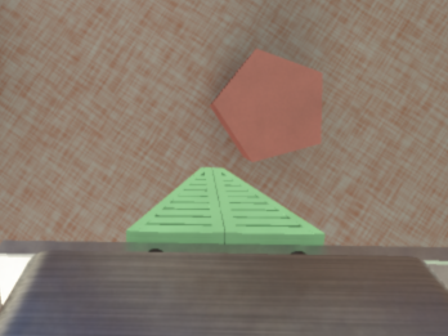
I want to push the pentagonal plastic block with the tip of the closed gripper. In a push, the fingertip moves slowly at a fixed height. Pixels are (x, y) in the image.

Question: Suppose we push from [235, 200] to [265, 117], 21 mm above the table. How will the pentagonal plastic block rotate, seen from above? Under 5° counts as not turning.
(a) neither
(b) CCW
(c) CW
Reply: a
